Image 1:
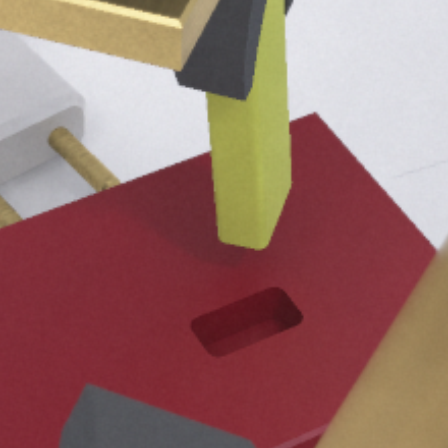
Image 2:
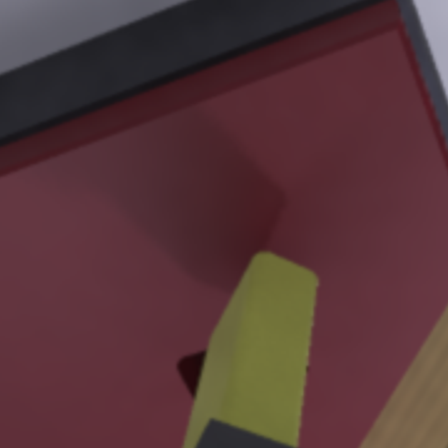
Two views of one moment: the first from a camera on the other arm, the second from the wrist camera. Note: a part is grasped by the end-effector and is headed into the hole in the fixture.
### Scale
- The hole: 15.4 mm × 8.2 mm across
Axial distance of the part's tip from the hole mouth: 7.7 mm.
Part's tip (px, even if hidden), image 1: x=255, y=213
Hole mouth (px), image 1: x=246, y=321
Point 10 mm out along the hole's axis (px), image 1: x=248, y=273
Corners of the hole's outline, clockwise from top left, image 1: x=185, y=321, x=279, y=283, x=307, y=320, x=213, y=360
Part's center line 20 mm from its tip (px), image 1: x=249, y=115
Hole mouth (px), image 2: x=242, y=367
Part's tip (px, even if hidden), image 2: x=263, y=306
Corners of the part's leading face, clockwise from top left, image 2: x=263, y=253, x=311, y=273, x=263, y=357, x=218, y=338
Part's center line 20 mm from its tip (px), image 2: x=240, y=425
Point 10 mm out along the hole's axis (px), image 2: x=237, y=418
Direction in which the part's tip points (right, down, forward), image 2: [0.08, -0.54, 0.84]
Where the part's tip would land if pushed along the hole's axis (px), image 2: x=265, y=271
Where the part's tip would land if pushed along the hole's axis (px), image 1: x=254, y=249
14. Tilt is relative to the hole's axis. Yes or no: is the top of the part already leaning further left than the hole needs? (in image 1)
yes
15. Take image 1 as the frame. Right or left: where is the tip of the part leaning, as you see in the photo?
right
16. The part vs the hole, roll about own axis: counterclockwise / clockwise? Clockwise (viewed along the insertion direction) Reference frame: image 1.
Counterclockwise
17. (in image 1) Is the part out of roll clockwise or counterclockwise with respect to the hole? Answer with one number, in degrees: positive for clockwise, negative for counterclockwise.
-43
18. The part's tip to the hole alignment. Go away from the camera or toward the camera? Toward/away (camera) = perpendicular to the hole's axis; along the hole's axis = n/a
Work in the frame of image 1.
Toward
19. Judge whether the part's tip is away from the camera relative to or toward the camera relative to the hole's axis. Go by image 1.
Away
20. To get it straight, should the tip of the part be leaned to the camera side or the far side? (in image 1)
Lean it 3° to the camera side.
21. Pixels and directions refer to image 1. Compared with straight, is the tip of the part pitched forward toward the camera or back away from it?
The tip is pitched back away from the camera.
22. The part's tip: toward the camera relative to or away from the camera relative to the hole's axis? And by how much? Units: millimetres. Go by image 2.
Toward, 14.1 mm
